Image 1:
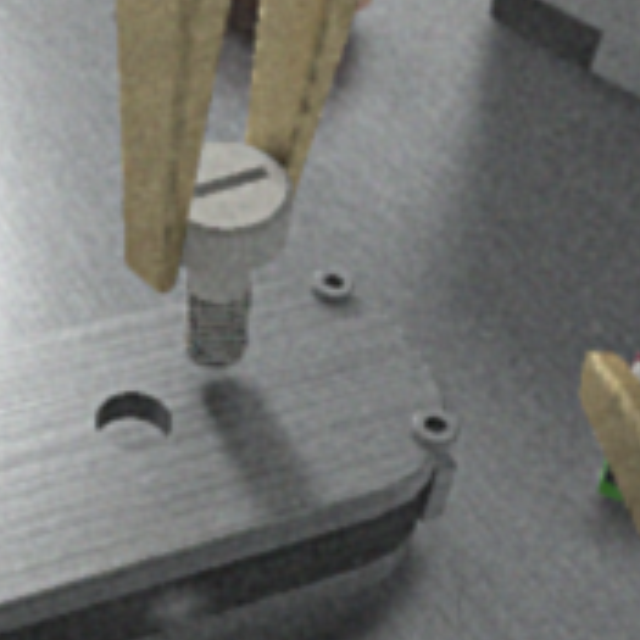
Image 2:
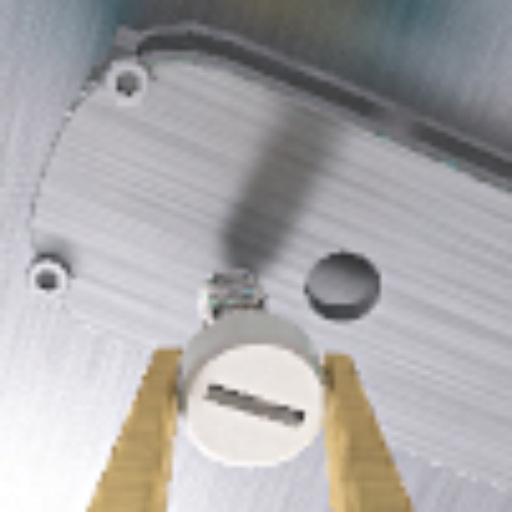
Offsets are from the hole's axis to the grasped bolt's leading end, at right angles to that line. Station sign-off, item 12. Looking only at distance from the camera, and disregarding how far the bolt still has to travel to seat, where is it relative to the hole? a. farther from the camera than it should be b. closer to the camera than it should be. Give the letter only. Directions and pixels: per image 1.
a
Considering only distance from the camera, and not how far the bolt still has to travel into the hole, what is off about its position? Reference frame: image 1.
It is too far from the camera
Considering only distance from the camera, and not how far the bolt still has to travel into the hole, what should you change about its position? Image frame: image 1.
Move it closer to the camera
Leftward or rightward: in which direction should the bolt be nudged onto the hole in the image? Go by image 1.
Leftward
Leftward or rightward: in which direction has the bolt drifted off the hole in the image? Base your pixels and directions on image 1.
Rightward
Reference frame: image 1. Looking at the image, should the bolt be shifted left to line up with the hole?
Yes
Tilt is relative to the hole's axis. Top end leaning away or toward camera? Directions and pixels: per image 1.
toward
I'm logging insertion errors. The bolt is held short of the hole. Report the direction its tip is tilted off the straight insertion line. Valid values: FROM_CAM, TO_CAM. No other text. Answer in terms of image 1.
FROM_CAM
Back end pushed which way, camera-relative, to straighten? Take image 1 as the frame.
Away from the camera.
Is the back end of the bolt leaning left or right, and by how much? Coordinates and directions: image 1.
Left, 3°
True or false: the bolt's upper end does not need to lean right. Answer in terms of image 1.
false
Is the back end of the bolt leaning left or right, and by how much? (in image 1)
Left, 3°
